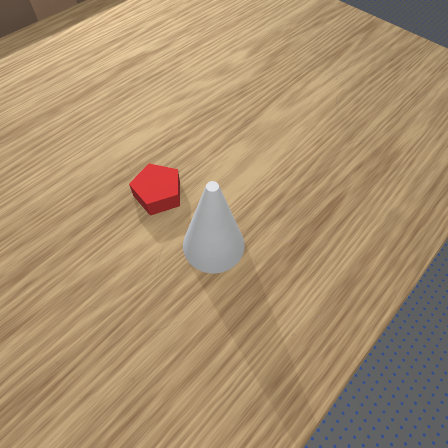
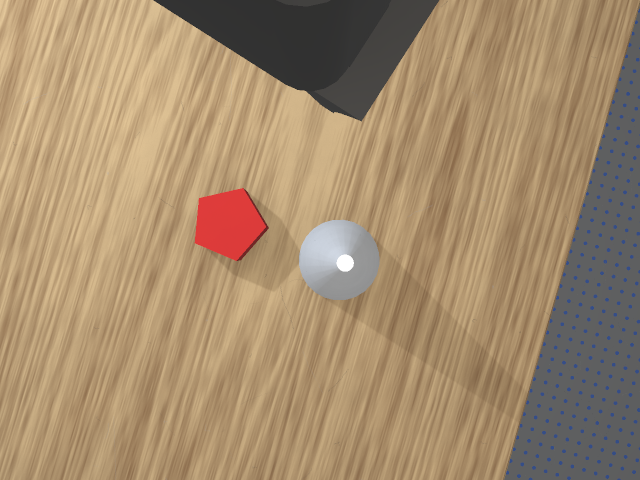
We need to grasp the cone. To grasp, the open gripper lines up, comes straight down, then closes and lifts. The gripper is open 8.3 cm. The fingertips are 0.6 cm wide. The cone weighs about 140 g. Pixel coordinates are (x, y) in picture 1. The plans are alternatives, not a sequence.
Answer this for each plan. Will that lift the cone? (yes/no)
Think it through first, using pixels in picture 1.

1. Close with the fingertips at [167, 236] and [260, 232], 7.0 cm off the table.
Way in: clear.
Between the pads: nothing. They close 0.8 cm to the side of it.
Answer: no

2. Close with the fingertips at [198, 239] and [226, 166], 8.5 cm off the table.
Way in: clear.
The fingers overlap it by 2.1 cm from their tips.
Width at the pads: 2.1 cm
Once gripped, the pads press on it about 15° from head-on.
Weight: about 140 g
Center of mass: [213, 230], 0.1 cm horizontally from the middle of where it's gripped
The pads can hold that.
Answer: yes

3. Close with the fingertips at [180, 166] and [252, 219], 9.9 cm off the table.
Way in: clear.
The fingers overlap it by 0.7 cm from their tips.
Width at the pads: 1.4 cm
Once gripped, the pads press on it about 15° from head-on.
Weight: about 140 g
Center of mass: [213, 230], 0.1 cm horizontally from the middle of where it's gripped
The pads can hold that.
Answer: yes

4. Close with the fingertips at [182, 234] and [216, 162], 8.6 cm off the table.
Way in: clear.
The fingers overlap it by 0.8 cm from their tips.
They only catch its edge, so the first finger pushes it aside.
Answer: no

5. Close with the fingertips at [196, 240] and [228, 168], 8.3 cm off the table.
Way in: clear.
The fingers overlap it by 2.3 cm from their tips.
Width at the pads: 2.2 cm
Once gripped, the pads press on it about 15° from head-on.
Weight: about 140 g
Center of mass: [213, 230], 0.1 cm horizontally from the middle of where it's gripped
The pads can hold that.
Answer: yes

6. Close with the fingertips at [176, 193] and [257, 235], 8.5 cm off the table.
Way in: clear.
The fingers overlap it by 1.4 cm from their tips.
They meet a corner or a slope.
That's too steep for friction to hold.
Answer: no
